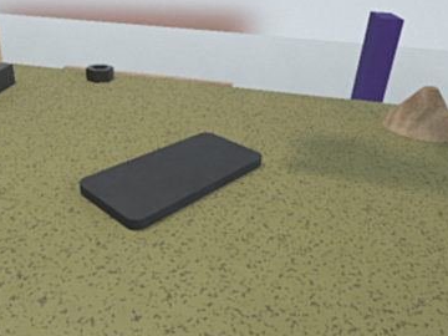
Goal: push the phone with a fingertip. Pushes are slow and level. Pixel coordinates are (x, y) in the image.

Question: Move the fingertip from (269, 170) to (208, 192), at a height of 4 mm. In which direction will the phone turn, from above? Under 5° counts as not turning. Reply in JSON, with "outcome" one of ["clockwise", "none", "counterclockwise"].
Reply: {"outcome": "none"}
